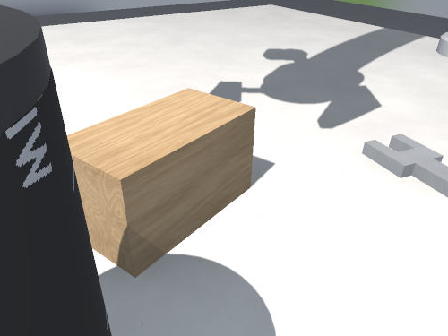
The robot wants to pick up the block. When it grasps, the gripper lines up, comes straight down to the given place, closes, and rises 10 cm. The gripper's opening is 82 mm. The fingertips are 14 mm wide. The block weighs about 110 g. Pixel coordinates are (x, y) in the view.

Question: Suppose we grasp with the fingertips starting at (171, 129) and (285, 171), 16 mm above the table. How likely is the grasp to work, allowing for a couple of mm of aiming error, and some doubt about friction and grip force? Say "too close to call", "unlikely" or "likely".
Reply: likely
